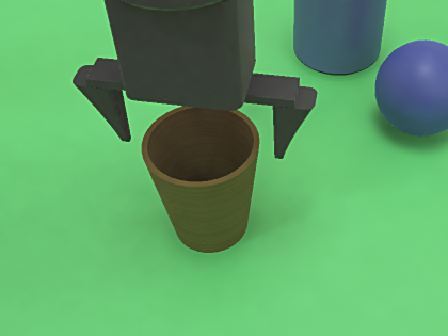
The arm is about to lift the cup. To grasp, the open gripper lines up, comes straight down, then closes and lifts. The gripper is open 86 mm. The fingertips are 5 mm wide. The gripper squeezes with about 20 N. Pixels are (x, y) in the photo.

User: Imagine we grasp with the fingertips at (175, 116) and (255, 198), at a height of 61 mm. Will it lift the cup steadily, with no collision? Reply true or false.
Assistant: true
